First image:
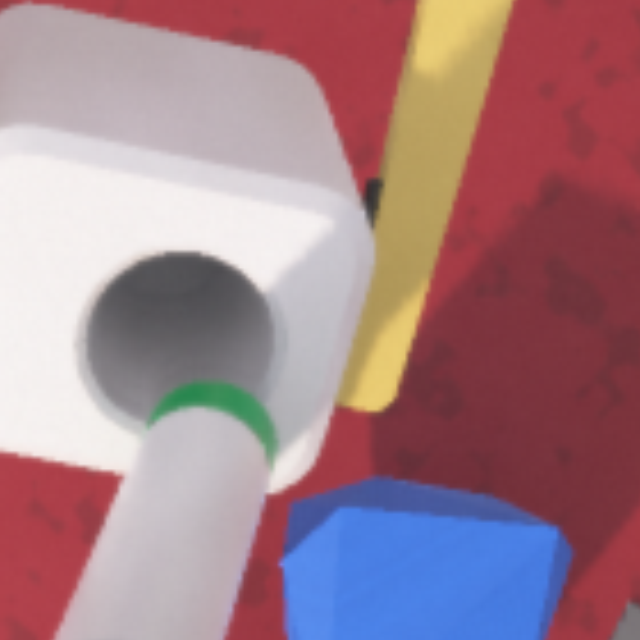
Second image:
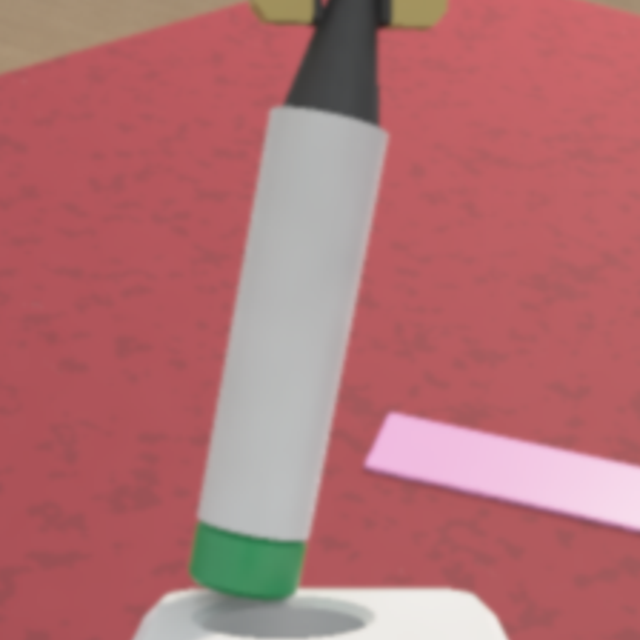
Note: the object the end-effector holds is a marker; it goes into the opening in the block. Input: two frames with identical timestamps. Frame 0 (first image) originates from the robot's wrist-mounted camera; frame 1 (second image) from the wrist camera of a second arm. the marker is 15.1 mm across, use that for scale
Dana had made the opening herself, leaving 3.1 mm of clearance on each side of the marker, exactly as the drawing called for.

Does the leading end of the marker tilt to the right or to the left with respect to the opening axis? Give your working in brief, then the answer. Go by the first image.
Leading end at (213, 439)
30 mm back along its center line: (169, 559)
If it were straight, that would be at (229, 561)
The difference has a component of 58.6 px to the left
At about 9.84 px/mm, that's 58.6 / 9.84 = 6.0 mm
Its back end leans asin(6.0 / 30) = 12° that way, so its leading end points to the right
Answer: Right
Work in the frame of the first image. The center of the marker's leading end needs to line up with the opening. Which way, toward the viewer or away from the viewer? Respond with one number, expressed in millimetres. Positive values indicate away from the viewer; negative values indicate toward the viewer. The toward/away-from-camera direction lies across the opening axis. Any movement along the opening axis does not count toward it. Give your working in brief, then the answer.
The first image: leading end at (213, 439), opening at (180, 346)
The second image: leading end at (241, 588), opening at (283, 616)
Let g be the gap along the axis, d the offset away from the first image's camera, and s the offset to the right in the first image
s ≈ 2.3 mm
In the first image it looks 10.8 mm out along the axis: 0.37 g + 0.93 d - 0.01 s = 10.8
In the second image it looks 3.8 mm out along the axis: 0.97 g + 0.23 d - 0.08 s = 3.8
Solving: g = 1.5 mm, d = 11.0 mm
Answer: -11.0
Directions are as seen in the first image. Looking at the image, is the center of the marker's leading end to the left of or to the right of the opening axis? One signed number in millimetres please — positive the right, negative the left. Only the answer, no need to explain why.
2.3
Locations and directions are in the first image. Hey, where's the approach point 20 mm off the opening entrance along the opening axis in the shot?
(188, 419)
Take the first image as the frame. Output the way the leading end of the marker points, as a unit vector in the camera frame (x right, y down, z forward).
[0.20, -0.51, 0.84]
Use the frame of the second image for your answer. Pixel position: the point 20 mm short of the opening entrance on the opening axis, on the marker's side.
(282, 461)
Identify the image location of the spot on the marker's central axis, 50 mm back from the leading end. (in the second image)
(313, 211)
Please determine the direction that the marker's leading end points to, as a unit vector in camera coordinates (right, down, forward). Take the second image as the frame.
[-0.20, 0.96, 0.21]
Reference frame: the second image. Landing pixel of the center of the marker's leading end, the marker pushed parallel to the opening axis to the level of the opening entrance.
(241, 598)
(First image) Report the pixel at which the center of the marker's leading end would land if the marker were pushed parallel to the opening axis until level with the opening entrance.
(212, 434)
